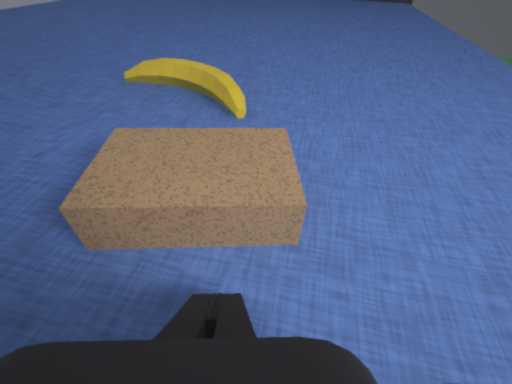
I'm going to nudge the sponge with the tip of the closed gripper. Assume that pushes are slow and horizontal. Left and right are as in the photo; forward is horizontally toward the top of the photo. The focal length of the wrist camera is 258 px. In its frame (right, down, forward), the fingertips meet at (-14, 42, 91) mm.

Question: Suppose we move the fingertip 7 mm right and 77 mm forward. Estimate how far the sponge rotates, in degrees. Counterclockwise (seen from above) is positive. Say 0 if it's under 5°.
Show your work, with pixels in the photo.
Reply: The push goes from (217, 311) to (243, 175).
In the photo, it goes mostly up.
The center of mass is at (199, 181).
The push's line passes right of the center of mass.
Pushing up, right of the center of mass, turns it counterclockwise.
Answer: 31

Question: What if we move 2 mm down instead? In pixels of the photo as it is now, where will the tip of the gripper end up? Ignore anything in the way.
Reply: (217, 313)

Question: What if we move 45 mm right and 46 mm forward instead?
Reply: (320, 217)

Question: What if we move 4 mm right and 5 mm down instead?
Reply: (230, 317)

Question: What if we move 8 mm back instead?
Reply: (214, 335)
